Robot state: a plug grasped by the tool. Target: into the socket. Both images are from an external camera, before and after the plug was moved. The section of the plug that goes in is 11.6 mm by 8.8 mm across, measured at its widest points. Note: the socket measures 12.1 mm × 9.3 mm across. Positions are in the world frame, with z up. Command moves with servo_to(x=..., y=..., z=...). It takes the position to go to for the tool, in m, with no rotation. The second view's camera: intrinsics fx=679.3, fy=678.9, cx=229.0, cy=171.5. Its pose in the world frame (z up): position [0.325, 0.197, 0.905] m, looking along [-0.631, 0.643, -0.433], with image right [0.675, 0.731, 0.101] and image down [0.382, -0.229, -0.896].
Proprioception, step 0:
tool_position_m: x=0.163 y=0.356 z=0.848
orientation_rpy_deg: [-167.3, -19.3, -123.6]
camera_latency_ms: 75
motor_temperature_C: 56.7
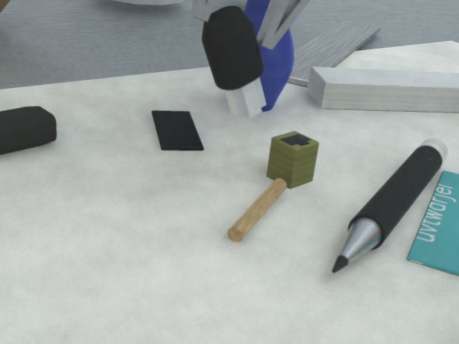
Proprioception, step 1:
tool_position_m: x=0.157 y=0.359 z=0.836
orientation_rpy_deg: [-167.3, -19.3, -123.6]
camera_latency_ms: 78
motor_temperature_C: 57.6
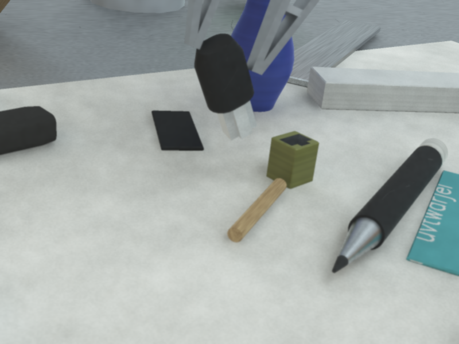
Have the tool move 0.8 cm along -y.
servo_to(x=0.157, y=0.351, z=0.836)
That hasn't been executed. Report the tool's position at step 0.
x=0.163 y=0.356 z=0.848
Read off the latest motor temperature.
57.6 C
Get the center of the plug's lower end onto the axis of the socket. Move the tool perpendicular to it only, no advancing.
servo_to(x=0.166, y=0.382, z=0.836)
